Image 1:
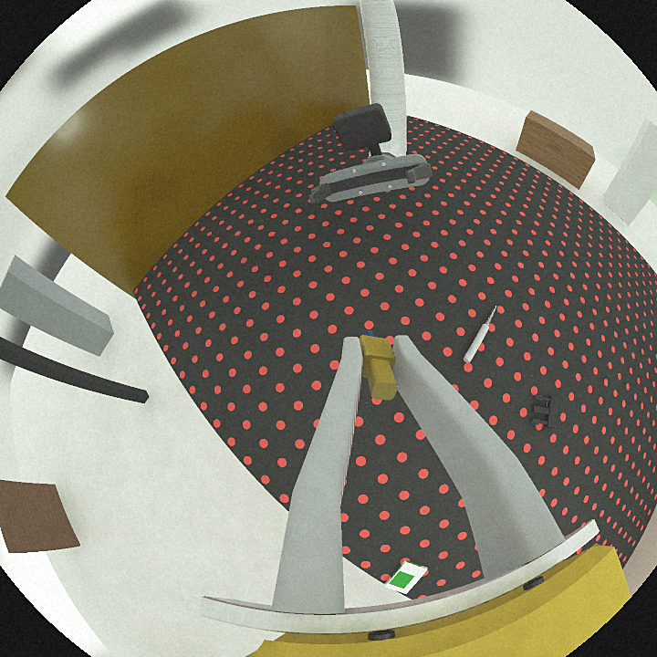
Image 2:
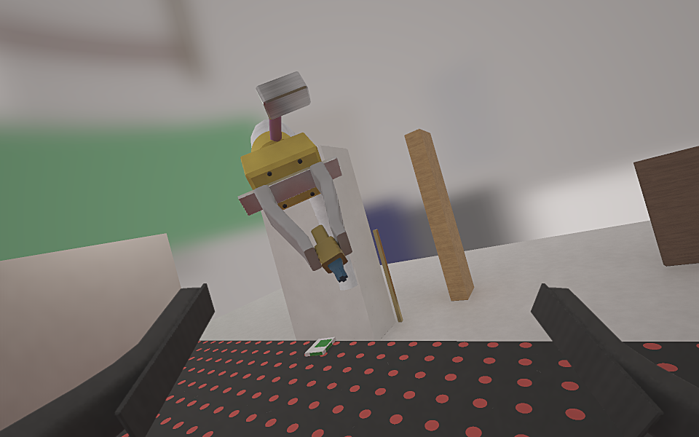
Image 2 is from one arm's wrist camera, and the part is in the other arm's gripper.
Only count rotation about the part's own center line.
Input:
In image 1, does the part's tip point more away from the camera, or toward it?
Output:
away
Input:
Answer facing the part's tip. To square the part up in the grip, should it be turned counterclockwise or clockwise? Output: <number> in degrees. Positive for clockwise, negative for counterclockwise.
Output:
+11
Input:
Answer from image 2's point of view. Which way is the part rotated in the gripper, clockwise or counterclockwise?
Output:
counterclockwise
